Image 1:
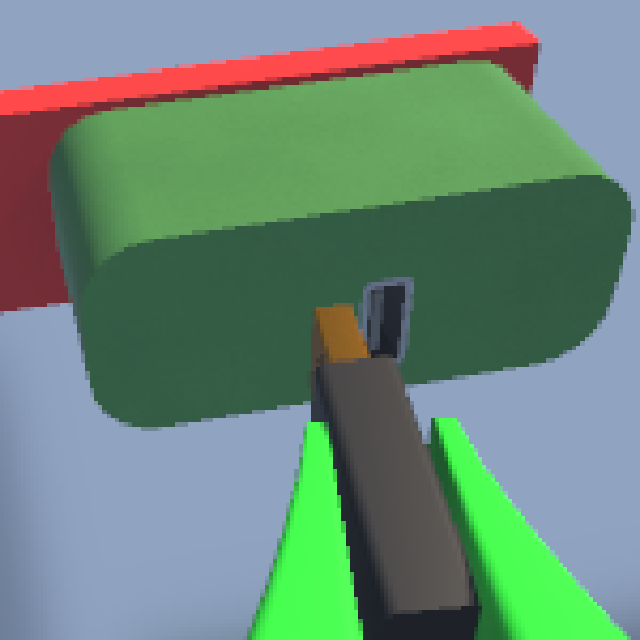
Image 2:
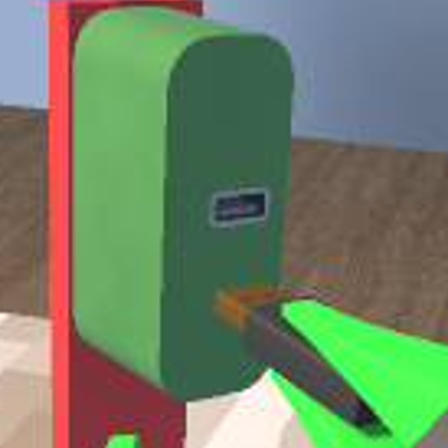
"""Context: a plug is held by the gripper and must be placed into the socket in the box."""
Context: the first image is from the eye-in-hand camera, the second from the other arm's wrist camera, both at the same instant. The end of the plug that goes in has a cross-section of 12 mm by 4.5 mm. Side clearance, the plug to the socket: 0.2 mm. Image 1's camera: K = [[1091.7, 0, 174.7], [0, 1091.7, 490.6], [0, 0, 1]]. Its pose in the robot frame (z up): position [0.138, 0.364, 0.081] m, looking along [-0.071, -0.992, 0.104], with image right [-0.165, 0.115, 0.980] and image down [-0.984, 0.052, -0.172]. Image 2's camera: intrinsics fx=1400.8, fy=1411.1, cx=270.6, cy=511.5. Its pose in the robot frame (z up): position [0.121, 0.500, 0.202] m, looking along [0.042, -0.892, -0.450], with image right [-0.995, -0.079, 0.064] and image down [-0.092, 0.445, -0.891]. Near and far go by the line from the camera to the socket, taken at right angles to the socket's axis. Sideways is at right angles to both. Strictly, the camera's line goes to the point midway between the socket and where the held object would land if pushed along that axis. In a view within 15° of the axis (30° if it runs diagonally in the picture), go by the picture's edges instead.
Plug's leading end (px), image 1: [329, 346]
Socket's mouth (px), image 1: [384, 324]
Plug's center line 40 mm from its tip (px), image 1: [410, 613]
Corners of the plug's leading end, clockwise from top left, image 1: [312, 306], [352, 302], [345, 383], [309, 386]
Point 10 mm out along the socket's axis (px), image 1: [410, 369]
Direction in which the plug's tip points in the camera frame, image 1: [-0.09, -0.71, 0.70]
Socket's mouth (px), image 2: [239, 207]
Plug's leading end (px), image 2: [239, 296]
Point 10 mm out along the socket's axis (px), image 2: [268, 219]
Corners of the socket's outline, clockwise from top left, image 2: [215, 198], [265, 192], [263, 216], [214, 222]
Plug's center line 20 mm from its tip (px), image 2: [301, 338]
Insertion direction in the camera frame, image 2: [-0.59, -0.40, 0.70]
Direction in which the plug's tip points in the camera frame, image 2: [-0.60, -0.49, 0.64]
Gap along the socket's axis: 15.2 mm
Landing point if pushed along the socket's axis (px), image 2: [196, 274]
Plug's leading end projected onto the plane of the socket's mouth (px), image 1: [295, 276]
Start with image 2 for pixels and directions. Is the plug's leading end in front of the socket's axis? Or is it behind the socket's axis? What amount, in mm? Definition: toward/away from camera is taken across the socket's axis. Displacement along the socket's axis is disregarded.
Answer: In front, 3.1 mm
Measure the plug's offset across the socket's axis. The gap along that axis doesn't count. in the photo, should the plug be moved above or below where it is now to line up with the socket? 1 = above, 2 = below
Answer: 1
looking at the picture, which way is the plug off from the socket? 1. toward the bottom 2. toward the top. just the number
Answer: 1
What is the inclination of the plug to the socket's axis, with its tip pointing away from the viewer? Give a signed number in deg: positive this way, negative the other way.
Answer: -4
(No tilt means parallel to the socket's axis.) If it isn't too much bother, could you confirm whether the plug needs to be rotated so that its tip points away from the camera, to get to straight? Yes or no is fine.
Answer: Yes
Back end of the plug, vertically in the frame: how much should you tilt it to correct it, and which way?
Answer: 5°, up
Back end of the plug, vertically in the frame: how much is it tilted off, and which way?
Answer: 5°, down
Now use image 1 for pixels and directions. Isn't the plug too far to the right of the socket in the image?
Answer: No
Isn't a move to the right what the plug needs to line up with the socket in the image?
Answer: Yes
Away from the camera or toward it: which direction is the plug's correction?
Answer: Away from the camera.
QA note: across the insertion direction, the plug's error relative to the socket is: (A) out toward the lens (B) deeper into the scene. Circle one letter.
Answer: A
